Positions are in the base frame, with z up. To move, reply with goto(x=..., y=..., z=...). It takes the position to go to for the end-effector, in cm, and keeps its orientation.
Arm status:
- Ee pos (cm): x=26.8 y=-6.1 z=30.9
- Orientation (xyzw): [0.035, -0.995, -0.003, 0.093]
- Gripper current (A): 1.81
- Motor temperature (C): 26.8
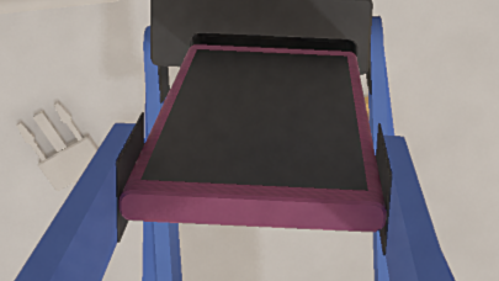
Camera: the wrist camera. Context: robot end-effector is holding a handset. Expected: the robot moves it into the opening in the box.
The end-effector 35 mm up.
goto(x=26.8, y=-6.1, z=34.4)
